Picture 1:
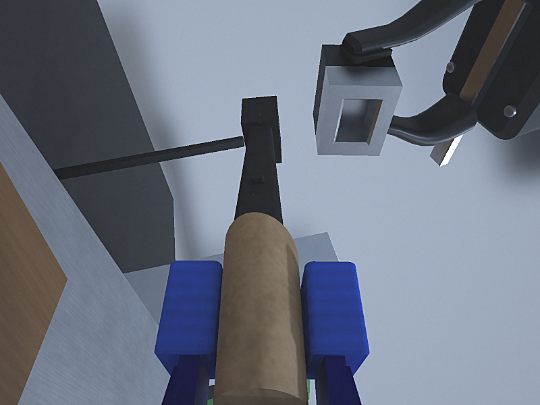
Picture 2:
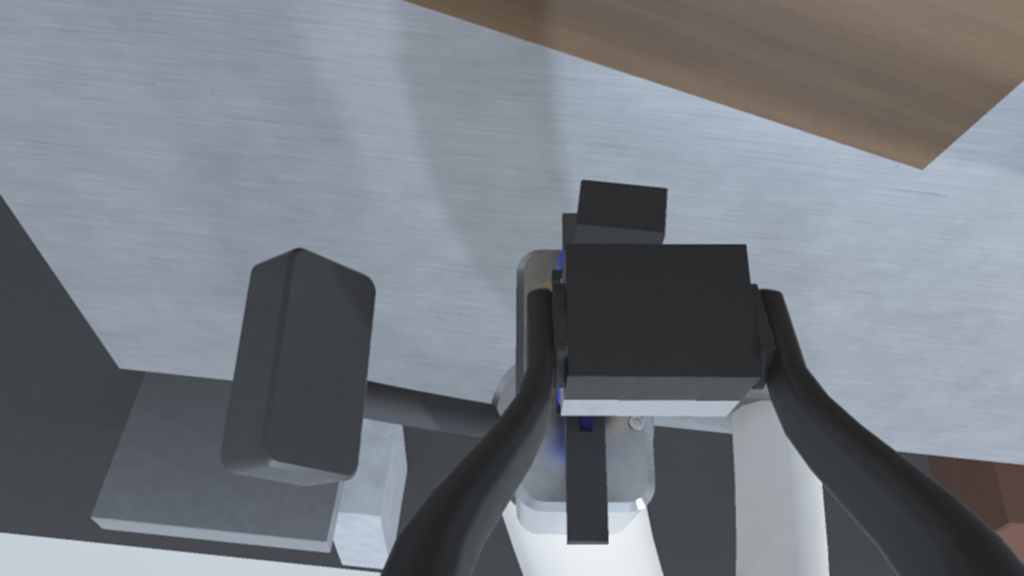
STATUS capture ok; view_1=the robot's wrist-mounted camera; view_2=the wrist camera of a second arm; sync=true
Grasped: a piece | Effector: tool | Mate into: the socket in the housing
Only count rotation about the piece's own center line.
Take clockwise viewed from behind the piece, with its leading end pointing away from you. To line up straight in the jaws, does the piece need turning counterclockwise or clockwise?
Clockwise

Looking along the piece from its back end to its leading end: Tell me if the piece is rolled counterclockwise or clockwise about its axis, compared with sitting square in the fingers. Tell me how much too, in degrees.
6.6 degrees counterclockwise

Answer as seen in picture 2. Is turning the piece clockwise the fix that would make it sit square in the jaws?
No

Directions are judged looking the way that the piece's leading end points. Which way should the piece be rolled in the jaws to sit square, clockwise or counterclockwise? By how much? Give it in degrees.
6.6 degrees clockwise
